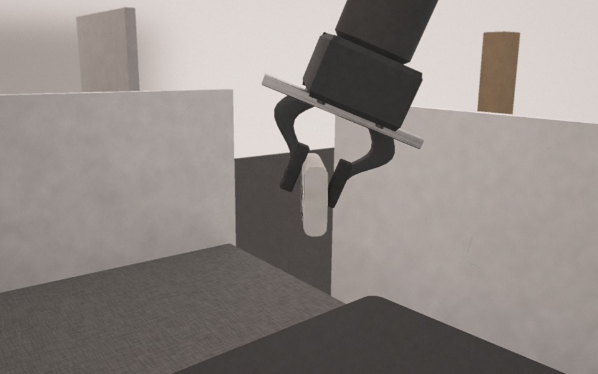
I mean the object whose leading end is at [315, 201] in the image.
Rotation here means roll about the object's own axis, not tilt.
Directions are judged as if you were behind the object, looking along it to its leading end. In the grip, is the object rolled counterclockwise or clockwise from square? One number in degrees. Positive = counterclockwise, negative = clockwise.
-22
